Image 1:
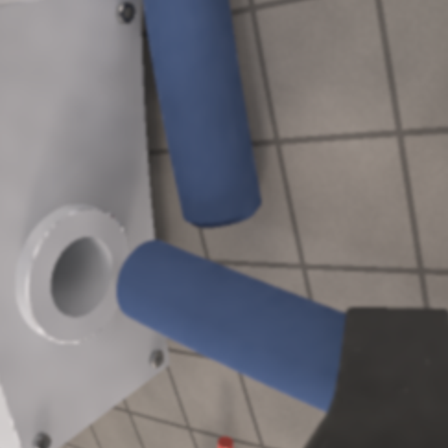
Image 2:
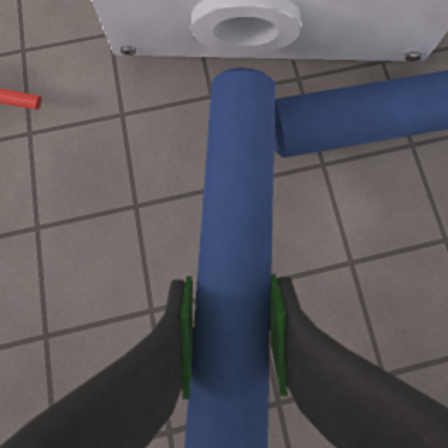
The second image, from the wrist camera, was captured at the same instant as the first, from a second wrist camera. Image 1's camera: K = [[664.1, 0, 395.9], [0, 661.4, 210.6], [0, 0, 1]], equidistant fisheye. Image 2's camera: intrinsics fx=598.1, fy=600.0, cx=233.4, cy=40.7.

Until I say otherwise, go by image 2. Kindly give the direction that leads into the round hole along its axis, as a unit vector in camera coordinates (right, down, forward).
[0.02, -0.90, 0.43]

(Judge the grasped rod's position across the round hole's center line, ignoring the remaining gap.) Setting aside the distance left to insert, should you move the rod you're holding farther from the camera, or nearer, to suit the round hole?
Nearer

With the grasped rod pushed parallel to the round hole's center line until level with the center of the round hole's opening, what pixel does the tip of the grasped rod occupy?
(244, 43)

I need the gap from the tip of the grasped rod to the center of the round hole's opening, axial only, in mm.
10.5

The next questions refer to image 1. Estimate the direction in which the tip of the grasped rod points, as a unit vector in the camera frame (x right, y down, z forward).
[-0.89, -0.26, 0.38]

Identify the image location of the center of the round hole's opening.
(82, 277)

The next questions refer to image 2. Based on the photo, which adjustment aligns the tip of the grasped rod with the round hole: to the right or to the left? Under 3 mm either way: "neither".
neither

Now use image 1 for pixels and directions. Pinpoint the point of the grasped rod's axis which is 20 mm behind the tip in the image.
(212, 309)

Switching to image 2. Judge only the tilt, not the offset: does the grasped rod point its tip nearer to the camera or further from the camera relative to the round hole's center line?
further

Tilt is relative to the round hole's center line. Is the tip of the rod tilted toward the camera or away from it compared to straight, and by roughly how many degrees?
Away from the camera, 2°

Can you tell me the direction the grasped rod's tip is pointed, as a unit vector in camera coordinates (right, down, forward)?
[0.05, -0.89, 0.46]

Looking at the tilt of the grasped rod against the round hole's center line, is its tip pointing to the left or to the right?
right

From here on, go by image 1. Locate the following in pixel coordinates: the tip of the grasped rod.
(141, 277)

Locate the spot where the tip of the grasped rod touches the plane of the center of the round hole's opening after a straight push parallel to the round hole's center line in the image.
(108, 264)

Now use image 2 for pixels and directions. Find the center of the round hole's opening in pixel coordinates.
(245, 32)

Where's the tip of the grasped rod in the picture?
(243, 78)
